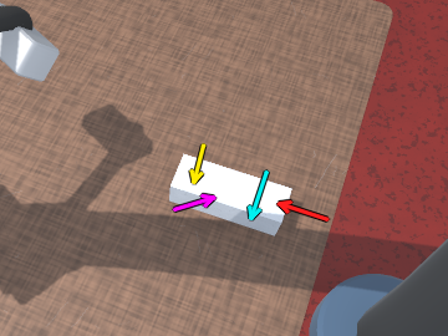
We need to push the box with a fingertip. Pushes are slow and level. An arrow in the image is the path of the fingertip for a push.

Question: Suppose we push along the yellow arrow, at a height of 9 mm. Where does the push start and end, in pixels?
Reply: From [203, 145] to [194, 181]

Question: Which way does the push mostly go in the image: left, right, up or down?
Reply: down

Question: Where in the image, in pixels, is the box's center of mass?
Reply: [229, 194]

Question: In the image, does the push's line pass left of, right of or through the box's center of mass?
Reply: Left of it

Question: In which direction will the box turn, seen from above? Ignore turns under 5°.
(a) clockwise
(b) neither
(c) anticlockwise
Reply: c
